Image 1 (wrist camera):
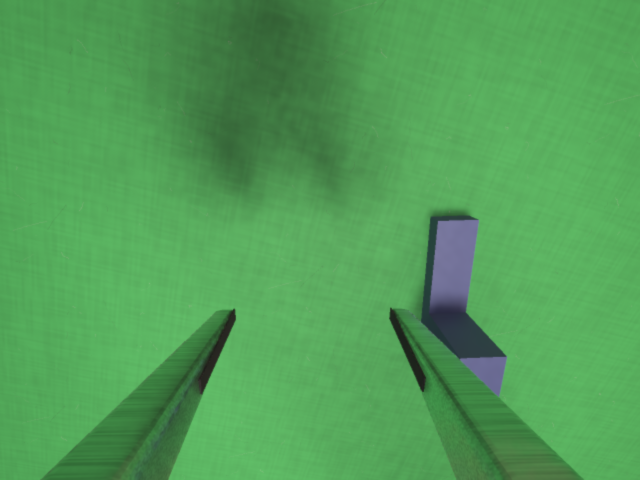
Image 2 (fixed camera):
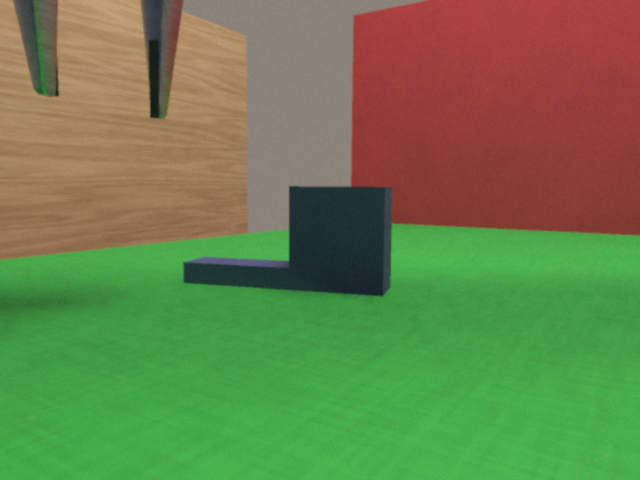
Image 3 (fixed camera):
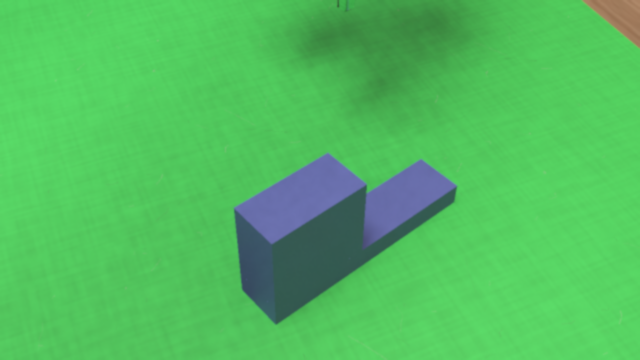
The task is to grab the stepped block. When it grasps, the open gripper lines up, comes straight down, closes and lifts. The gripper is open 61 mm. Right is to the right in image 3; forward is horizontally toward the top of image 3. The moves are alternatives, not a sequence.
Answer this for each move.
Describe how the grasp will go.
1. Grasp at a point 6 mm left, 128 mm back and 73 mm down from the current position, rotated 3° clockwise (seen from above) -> It's held firmly, and lifts cleanly.
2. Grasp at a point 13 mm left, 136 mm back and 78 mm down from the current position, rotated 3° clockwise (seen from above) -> It's held firmly, and lifts cleanly.
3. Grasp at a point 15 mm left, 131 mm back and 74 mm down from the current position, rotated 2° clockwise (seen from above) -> It's held firmly, and lifts cleanly.
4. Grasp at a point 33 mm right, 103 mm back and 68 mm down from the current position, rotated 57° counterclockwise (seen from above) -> A finger hits the stepped block on the way in.
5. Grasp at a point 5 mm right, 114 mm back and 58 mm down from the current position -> It's held firmly, and lifts cleanly.
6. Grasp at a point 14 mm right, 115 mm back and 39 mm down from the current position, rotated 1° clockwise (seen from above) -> It's held firmly, and lifts cleanly.
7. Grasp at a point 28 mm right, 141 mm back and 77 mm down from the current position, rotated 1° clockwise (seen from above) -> A finger hits the stepped block on the way in.
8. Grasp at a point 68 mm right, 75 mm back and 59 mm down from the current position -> The fingers miss it, and close on air.
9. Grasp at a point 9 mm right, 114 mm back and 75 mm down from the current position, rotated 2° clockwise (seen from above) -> It's held firmly, and lifts cleanly.
